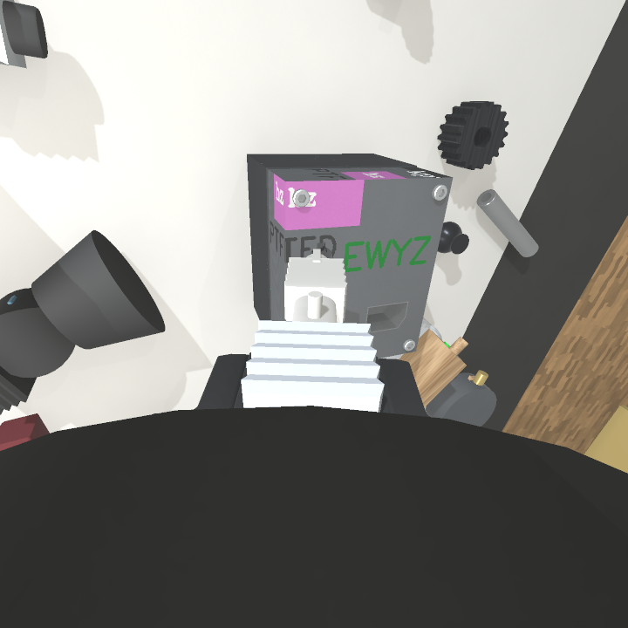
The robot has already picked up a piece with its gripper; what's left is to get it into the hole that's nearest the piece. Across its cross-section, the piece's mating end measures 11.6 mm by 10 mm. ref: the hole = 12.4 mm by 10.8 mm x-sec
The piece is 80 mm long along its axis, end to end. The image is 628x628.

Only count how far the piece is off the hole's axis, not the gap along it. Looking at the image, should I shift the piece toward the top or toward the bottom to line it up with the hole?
Shift it toward the bottom of the image.
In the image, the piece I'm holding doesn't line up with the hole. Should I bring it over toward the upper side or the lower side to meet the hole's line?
lower
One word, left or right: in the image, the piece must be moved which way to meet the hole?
right
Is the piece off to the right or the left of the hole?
It's off to the left.
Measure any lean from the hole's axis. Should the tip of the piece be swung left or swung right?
It should be swung left.
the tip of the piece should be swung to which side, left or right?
left
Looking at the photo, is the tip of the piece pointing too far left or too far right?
It's pointing too far right.
